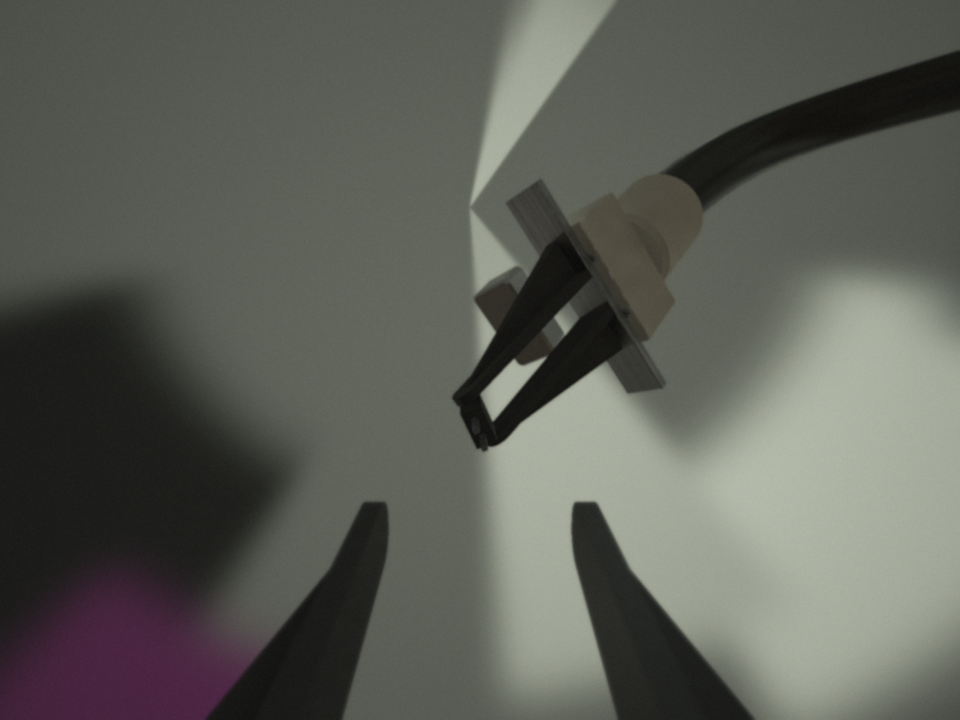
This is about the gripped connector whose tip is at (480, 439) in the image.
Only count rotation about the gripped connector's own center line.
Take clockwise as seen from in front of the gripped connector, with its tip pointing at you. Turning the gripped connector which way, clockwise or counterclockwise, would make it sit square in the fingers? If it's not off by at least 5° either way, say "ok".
counterclockwise
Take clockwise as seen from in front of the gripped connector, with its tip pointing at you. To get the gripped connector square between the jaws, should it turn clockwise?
no
